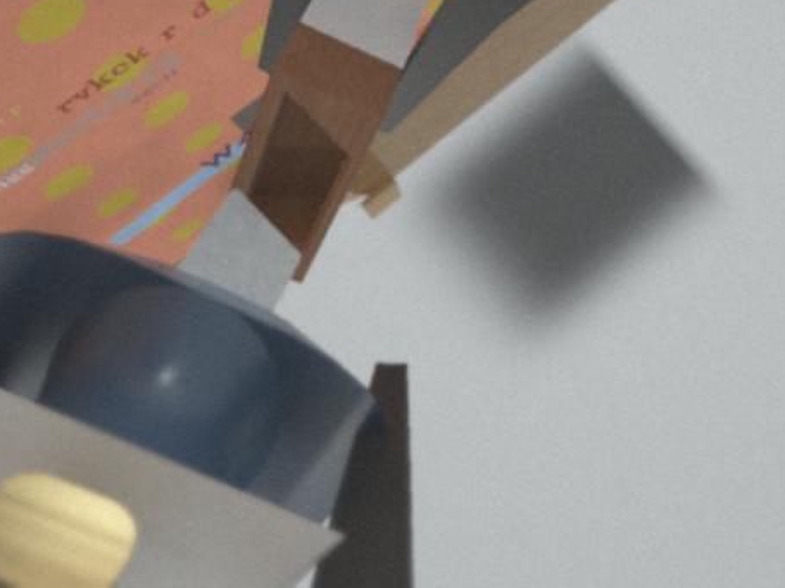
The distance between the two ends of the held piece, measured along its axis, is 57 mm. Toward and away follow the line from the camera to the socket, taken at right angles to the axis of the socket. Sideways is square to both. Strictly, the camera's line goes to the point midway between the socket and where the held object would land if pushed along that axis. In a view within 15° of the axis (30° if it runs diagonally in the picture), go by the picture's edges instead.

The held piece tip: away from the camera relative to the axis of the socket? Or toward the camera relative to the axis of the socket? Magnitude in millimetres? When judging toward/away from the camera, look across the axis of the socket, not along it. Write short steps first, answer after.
Leading end at (241, 283), socket at (288, 191)
Gap along the axis ≈ 27.5 mm
Pushed straight in, it lands at (301, 155)
Its miss has a component of 37.8 px toward the camera
Scale that way ≈ 4.08 px/mm
Offset = 37.8 / 4.08 = 9.3 mm
Final answer: 9.3 mm toward
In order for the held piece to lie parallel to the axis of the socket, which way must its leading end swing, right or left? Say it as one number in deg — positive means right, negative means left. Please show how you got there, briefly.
Leading end at (241, 283)
30 mm back along its center line: (121, 481)
If it were straight, that would be at (145, 489)
The difference has a component of 25.0 px left
At about 9.37 px/mm, that's 25.0 / 9.37 = 2.7 mm
Its tail end leans asin(2.7 / 30) = 5° that way, so its leading end points right
Final answer: -5
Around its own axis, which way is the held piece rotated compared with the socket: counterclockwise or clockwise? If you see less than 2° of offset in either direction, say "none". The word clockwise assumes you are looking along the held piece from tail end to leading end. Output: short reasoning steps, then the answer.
Across its leading end, its midline runs from (206, 267) to (276, 300)
Matched to the socket, that would run from (206, 267) to (277, 300)
So it's rolled about 1° clockwise
Final answer: none
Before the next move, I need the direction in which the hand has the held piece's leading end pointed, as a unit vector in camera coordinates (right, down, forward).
[0.18, -0.63, 0.75]
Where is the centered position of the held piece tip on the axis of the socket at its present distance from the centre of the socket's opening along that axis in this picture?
(228, 318)
